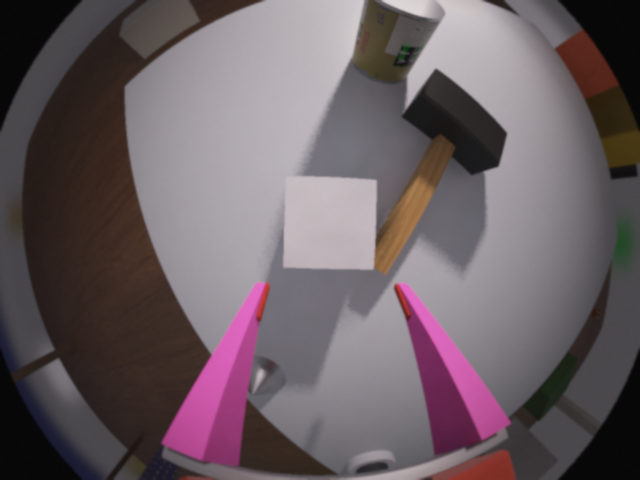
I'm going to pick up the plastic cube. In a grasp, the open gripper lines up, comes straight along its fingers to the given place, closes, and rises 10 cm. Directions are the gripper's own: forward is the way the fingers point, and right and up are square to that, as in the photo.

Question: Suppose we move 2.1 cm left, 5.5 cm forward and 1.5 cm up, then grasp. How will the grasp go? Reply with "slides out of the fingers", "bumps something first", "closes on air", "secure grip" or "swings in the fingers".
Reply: bumps something first

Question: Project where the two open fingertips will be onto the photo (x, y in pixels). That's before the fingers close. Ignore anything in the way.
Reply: (256, 226) and (352, 227)

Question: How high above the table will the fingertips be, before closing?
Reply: 3.3 cm
